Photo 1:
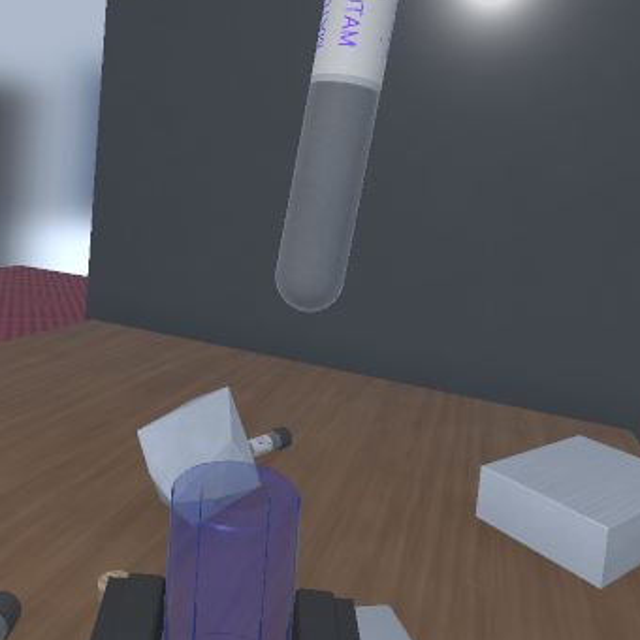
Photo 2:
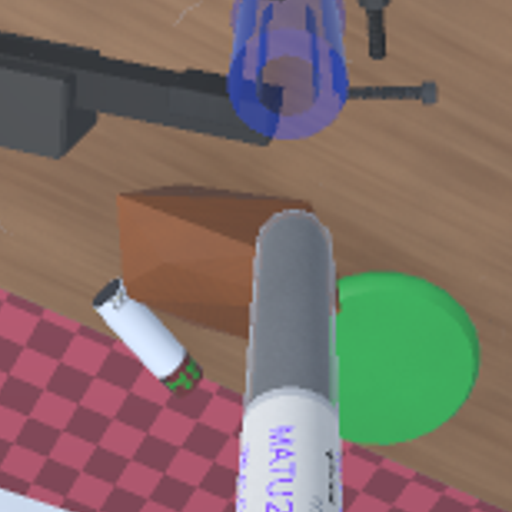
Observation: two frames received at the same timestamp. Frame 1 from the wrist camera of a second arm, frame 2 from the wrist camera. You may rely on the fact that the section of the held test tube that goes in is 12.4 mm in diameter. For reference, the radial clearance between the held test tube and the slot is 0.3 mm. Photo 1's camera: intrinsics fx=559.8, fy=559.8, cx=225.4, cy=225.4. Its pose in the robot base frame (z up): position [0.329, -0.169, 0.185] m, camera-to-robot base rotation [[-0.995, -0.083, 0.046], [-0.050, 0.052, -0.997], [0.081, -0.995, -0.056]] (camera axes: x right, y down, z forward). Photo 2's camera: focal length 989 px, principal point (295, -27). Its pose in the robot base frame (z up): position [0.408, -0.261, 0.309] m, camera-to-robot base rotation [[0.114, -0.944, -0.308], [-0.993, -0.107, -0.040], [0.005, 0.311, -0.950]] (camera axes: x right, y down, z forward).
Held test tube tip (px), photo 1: (303, 309)
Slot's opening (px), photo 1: (236, 490)
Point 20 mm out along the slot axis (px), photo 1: (242, 384)
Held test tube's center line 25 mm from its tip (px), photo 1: (328, 175)
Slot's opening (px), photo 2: (288, 86)
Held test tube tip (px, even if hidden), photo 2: (294, 225)
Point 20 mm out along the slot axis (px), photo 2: (287, 131)
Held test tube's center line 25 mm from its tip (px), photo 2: (292, 335)
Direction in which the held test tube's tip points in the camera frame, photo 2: [0.01, -0.40, 0.92]
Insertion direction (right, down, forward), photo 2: [0.00, -0.29, 0.96]
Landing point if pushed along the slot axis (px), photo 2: (294, 134)
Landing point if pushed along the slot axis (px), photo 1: (290, 488)
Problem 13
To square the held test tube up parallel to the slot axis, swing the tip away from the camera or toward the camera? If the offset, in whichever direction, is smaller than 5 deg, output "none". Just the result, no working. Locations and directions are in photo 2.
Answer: Away
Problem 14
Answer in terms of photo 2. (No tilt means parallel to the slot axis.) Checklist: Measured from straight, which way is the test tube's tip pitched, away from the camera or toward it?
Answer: The tip is pitched 6° toward the camera.
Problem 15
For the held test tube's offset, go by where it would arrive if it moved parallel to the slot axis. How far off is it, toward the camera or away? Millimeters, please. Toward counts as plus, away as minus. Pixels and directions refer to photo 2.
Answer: -10.4 mm
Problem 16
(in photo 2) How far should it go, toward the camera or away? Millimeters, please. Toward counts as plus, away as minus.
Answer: +10.4 mm
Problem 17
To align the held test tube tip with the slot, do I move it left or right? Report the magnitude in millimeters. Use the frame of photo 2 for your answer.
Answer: 1.3 mm left
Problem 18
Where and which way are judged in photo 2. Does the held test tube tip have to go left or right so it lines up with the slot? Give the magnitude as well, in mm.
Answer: 1.3 mm left
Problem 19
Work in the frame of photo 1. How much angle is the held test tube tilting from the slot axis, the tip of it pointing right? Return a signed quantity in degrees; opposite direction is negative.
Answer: -6
